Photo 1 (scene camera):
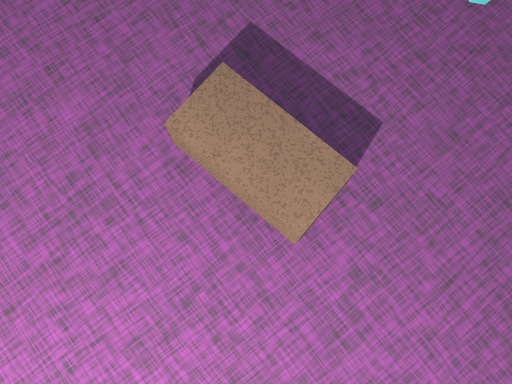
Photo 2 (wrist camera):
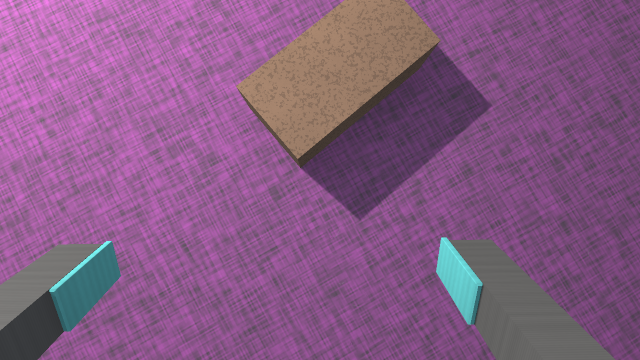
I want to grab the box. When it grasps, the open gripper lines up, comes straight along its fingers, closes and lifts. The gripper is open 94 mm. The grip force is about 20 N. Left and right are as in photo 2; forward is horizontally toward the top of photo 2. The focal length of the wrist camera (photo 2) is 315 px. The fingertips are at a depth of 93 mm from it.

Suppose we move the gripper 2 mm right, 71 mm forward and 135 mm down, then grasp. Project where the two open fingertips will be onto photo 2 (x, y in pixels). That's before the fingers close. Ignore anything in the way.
(239, 131) and (366, 131)

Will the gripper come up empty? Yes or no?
Yes

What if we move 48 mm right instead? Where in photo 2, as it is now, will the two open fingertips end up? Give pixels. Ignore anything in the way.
(283, 257) and (596, 254)

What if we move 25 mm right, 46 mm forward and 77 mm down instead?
(254, 150) and (425, 149)

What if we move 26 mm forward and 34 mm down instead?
(172, 180) and (403, 179)

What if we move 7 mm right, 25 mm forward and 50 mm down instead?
(203, 186) and (408, 184)
